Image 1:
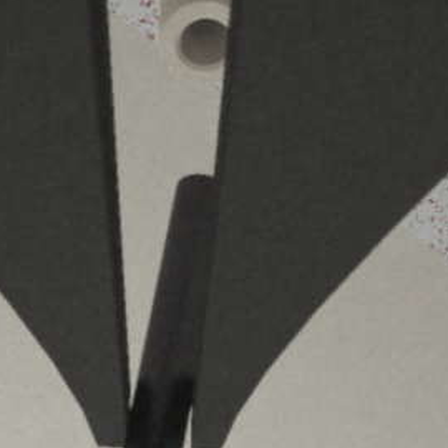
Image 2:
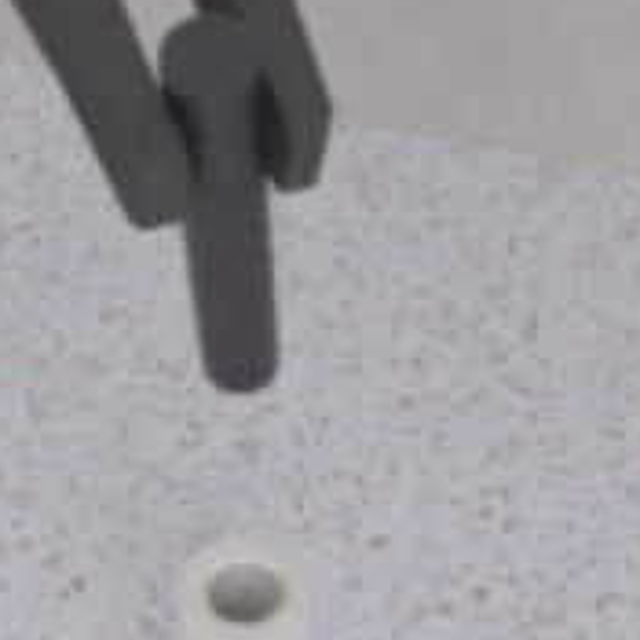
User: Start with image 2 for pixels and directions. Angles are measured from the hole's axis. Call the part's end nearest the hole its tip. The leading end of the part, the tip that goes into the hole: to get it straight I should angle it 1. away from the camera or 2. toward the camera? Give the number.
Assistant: 2

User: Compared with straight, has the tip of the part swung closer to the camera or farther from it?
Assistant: farther

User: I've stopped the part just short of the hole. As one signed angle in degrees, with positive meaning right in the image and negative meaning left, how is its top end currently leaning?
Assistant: -3°

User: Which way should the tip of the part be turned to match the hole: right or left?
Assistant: Left

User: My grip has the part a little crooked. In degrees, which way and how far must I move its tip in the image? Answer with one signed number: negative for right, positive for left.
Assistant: 3°
